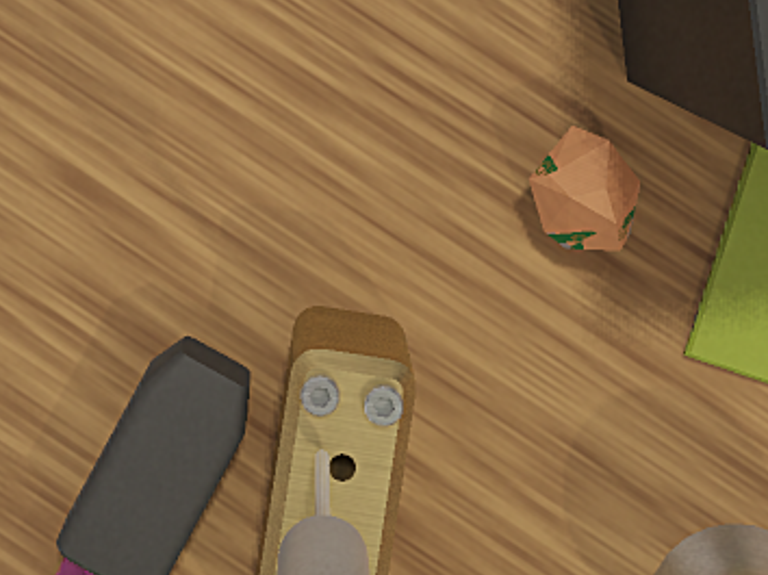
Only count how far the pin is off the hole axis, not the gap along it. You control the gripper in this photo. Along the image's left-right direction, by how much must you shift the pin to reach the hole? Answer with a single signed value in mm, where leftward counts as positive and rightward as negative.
-3 mm
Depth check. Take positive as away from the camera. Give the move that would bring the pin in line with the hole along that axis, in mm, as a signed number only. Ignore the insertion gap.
+3
